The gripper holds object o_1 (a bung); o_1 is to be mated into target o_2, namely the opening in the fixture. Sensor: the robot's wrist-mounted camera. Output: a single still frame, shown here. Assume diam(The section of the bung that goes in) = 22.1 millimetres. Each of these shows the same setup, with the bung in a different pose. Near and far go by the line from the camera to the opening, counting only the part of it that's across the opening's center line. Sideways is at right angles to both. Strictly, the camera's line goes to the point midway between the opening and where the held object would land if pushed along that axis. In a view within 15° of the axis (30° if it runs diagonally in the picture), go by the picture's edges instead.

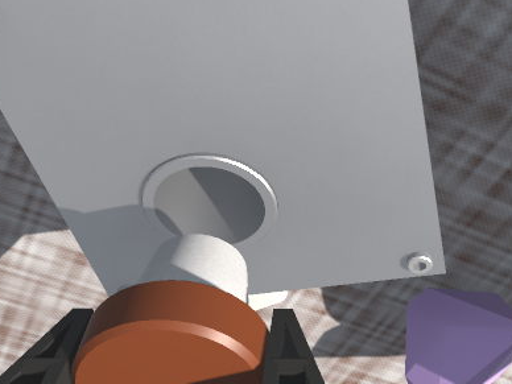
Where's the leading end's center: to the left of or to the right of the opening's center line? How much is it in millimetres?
Right, 0.9 mm
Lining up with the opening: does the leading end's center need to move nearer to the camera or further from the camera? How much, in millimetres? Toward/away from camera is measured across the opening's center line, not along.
Nearer, 1.8 mm
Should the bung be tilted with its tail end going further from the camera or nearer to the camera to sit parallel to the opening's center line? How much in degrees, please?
Further, 4°

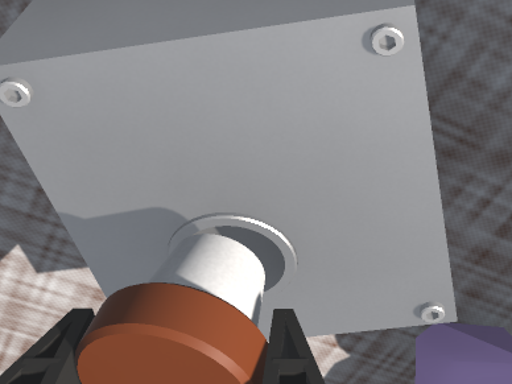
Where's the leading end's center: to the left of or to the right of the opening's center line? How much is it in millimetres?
Left, 2.4 mm
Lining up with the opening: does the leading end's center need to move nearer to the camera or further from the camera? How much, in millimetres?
Further, 12.6 mm
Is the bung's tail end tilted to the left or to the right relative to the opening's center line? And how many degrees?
Left, 10°

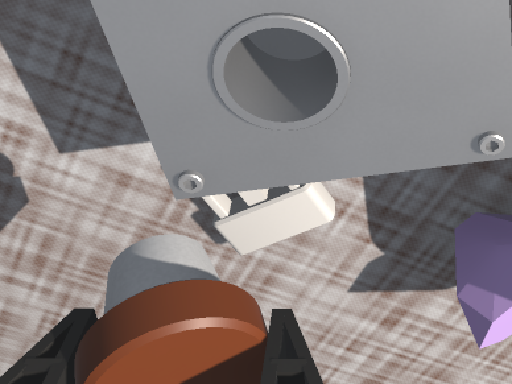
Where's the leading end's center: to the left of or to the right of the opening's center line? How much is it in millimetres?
Left, 13.8 mm
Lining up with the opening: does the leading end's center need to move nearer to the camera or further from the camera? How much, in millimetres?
Nearer, 31.3 mm
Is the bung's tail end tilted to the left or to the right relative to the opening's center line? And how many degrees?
Right, 21°

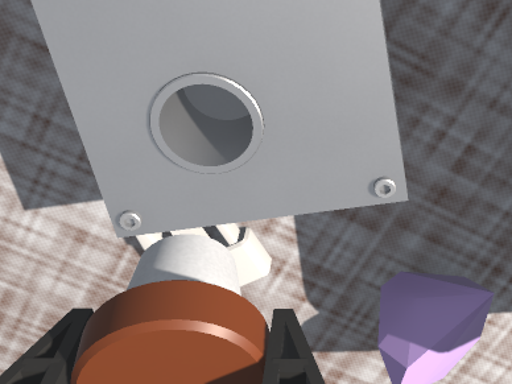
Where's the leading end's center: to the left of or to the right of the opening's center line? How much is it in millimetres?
Right, 6.9 mm
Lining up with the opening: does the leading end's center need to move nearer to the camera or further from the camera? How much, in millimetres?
Nearer, 5.0 mm
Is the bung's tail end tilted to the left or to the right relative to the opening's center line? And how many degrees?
Right, 9°
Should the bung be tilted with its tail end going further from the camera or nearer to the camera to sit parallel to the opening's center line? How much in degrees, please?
Nearer, 3°

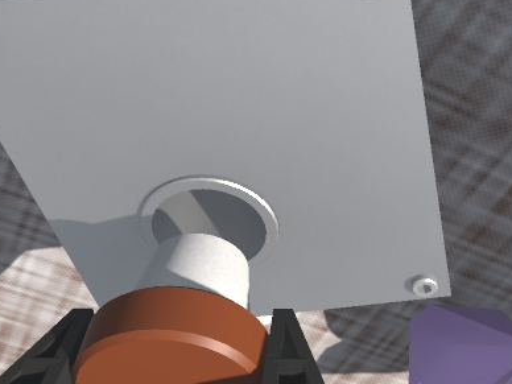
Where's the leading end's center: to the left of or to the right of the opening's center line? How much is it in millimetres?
0.0 mm
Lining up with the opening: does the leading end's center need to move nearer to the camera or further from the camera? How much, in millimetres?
0.0 mm
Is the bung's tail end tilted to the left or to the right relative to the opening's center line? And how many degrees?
0°
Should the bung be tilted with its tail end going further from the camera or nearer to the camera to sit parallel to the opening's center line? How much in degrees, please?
0°

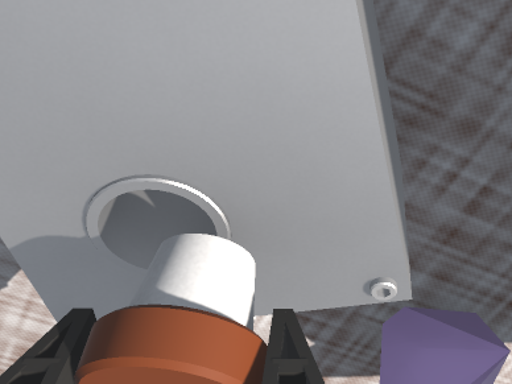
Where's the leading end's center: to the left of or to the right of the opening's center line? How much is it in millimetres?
Right, 10.3 mm
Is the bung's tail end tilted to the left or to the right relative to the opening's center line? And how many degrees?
Left, 1°
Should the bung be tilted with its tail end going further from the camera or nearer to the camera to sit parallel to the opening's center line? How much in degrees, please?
Nearer, 12°

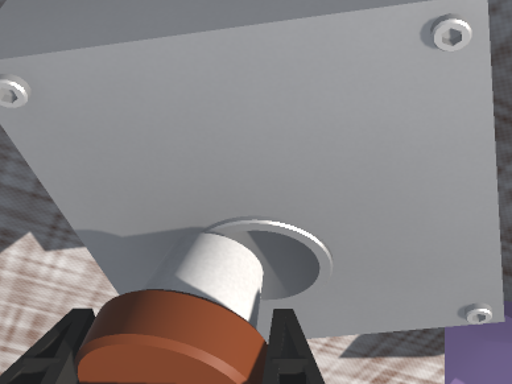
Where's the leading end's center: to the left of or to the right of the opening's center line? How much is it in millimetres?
Left, 8.4 mm
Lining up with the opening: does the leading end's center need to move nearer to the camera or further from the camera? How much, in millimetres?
Further, 1.3 mm
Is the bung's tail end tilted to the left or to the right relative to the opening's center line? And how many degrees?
Left, 9°
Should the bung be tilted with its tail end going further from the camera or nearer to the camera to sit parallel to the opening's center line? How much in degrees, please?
Further, 1°

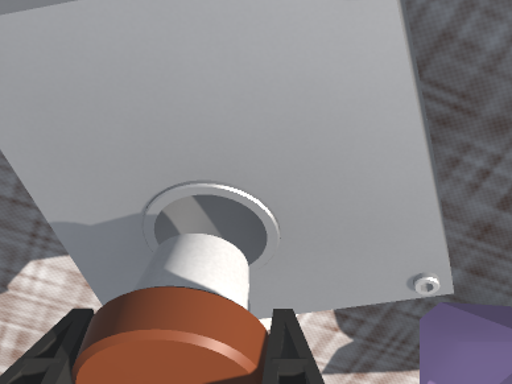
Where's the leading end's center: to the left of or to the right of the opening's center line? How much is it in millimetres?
Left, 0.6 mm
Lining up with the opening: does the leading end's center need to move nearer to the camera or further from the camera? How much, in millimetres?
Further, 2.2 mm
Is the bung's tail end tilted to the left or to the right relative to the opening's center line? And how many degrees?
0°
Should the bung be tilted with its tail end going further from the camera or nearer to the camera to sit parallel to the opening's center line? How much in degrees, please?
0°
